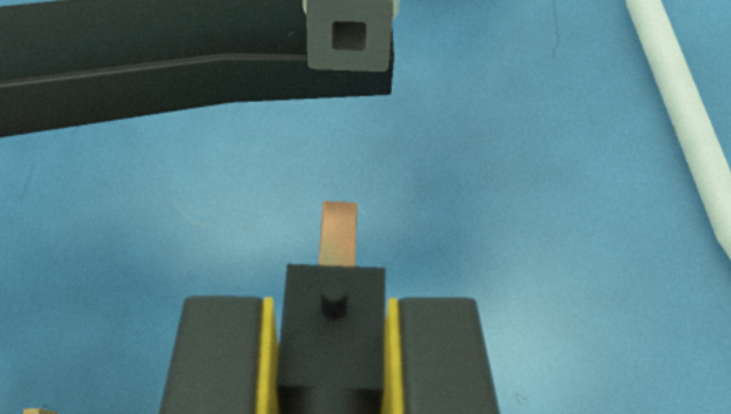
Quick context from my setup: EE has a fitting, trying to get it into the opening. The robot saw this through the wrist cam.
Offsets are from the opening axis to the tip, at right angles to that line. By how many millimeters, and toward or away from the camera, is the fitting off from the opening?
2.5 mm away from the camera.

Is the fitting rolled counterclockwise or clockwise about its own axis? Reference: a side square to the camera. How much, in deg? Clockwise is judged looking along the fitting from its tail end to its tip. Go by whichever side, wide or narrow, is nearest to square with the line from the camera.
counterclockwise, 1°

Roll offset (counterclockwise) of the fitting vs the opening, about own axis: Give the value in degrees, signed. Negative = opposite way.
0

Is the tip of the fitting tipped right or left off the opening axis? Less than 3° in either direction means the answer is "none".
none

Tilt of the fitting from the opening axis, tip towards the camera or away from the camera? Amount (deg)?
0°
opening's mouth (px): (348, 36)
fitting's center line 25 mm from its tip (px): (329, 411)
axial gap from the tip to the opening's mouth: 28.6 mm
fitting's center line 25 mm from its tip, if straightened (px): (329, 411)
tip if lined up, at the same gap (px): (340, 198)
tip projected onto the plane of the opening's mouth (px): (348, 51)
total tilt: 0°
